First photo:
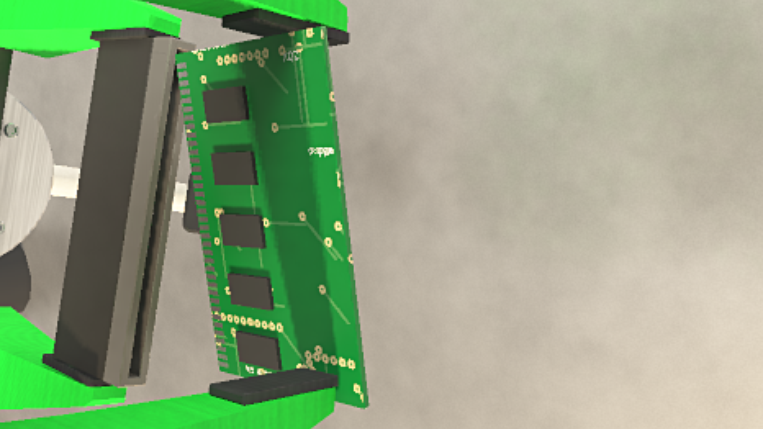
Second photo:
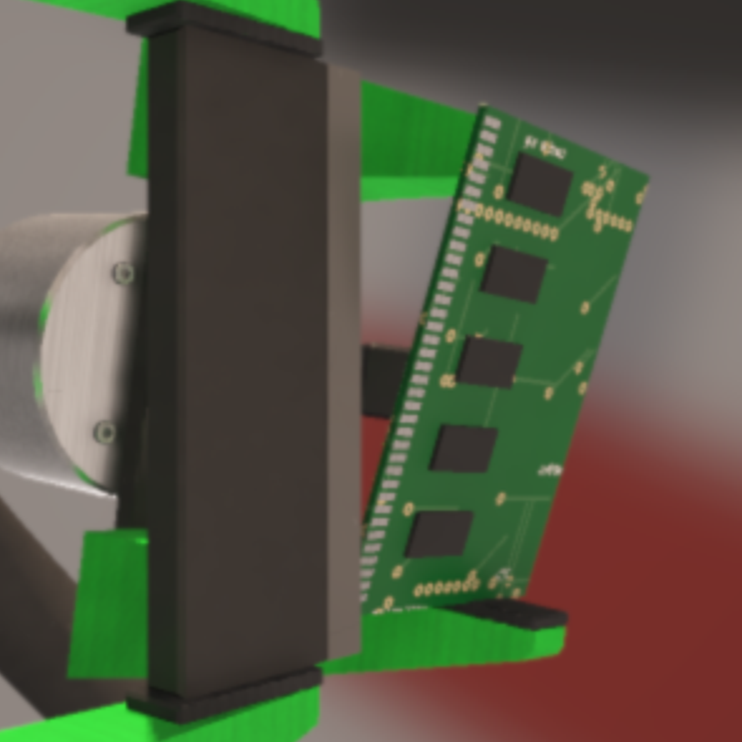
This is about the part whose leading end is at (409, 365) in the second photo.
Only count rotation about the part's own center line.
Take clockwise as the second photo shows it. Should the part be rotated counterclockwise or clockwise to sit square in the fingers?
Counterclockwise
